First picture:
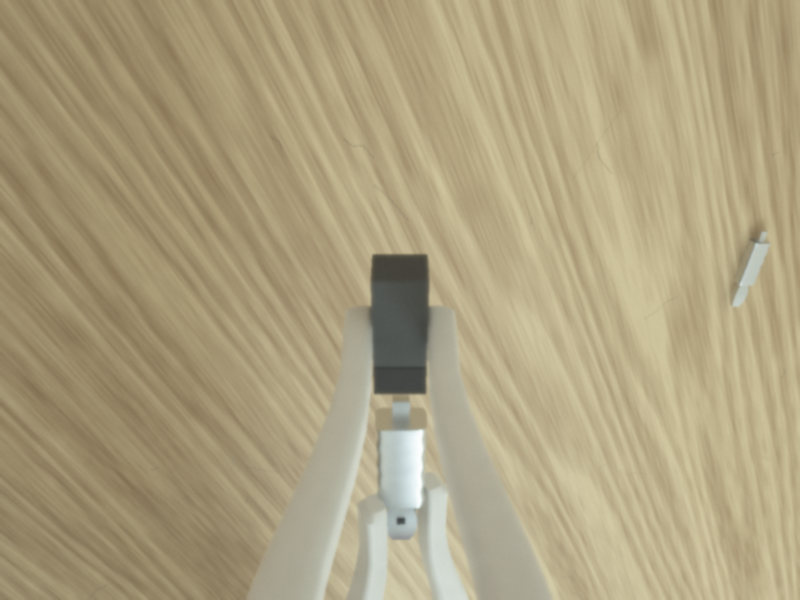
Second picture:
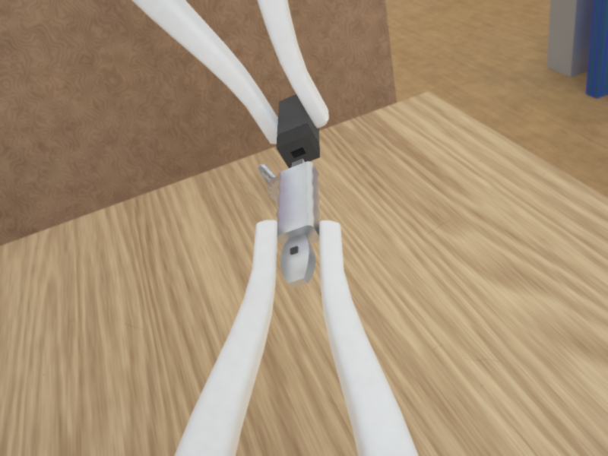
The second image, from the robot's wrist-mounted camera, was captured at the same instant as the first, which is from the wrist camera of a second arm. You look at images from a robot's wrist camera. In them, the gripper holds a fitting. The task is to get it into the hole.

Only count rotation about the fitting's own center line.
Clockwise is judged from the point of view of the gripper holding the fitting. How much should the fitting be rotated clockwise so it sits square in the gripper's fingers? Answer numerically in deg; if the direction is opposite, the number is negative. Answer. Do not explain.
26

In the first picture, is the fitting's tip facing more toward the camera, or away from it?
toward

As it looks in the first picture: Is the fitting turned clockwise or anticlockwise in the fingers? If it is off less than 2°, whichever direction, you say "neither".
clockwise

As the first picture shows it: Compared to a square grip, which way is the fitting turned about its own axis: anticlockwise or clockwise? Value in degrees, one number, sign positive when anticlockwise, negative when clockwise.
-26

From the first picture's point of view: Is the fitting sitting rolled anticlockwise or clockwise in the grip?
clockwise
